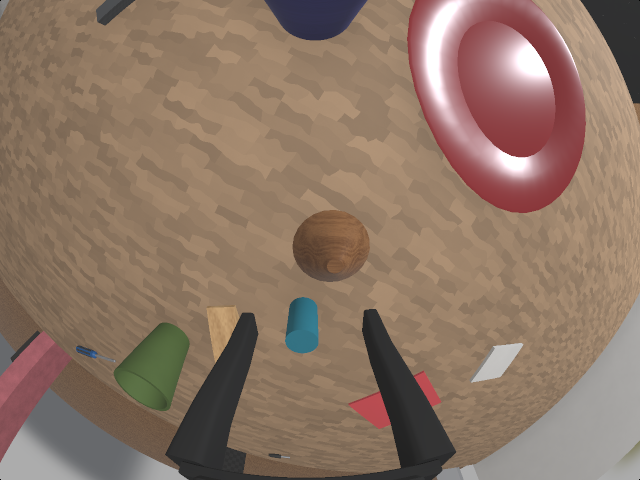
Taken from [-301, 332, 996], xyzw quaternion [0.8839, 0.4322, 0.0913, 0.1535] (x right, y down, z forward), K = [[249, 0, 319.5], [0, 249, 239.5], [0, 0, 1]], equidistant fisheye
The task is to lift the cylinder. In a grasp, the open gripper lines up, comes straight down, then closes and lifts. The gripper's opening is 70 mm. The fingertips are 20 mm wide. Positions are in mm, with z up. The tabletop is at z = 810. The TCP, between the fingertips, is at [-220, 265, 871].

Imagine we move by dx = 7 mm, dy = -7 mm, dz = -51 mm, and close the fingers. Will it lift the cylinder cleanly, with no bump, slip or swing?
No
